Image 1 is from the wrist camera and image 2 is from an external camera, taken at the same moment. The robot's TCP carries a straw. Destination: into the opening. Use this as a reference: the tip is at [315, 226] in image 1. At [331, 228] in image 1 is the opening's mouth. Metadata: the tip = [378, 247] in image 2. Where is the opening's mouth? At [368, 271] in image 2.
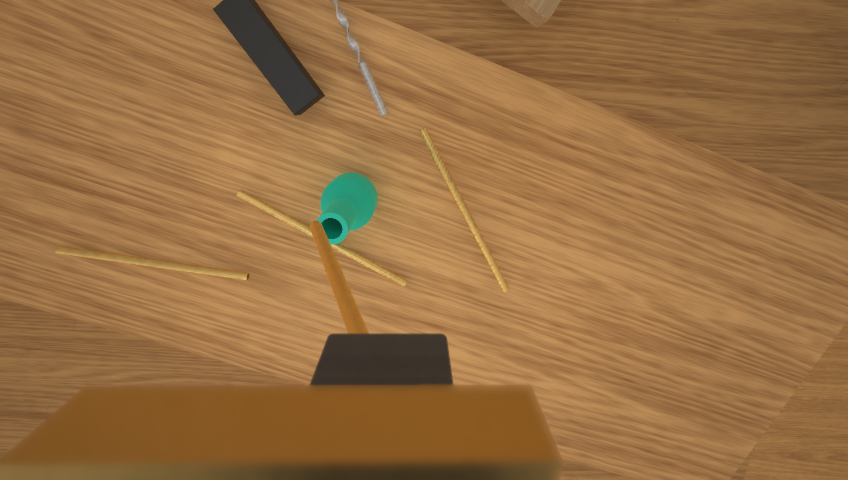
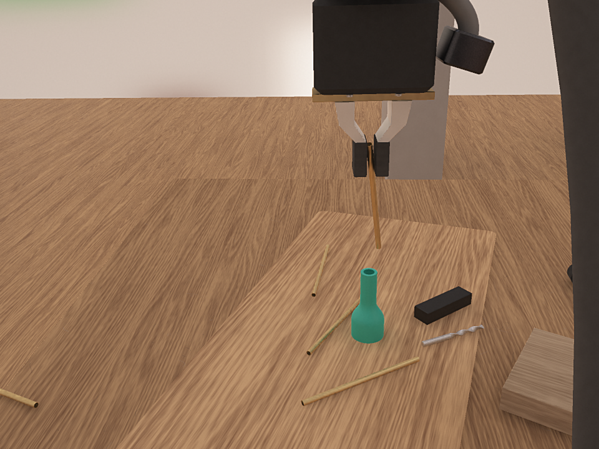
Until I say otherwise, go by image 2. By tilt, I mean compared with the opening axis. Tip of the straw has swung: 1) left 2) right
2
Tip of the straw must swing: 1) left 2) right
1
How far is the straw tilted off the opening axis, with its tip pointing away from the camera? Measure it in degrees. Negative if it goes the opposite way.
21
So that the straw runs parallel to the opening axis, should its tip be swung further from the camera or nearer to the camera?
nearer
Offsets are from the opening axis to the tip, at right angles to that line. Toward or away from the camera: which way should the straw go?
Toward the camera
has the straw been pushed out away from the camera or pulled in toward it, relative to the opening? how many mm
pushed out away from the camera, 1.8 mm
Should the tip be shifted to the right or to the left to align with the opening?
left
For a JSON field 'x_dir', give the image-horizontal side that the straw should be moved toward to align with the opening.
left
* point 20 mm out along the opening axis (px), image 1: [321, 242]
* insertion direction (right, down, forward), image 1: [-0.02, -0.30, 0.95]
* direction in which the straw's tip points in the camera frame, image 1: [-0.37, -0.40, 0.84]
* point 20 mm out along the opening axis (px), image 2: [369, 251]
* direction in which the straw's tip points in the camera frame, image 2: [0.15, 0.70, 0.70]
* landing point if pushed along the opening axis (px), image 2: [377, 271]
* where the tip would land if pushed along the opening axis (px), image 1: [328, 211]
